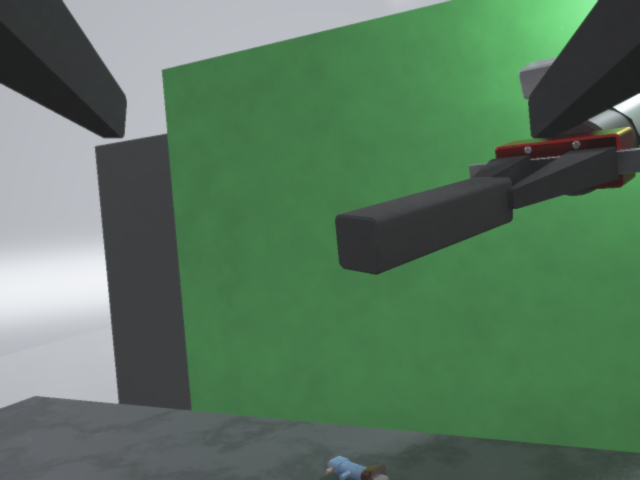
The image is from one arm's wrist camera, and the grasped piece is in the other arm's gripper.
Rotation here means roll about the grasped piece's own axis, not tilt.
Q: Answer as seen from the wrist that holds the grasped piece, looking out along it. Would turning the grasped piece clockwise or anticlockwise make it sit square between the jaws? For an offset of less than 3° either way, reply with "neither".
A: clockwise
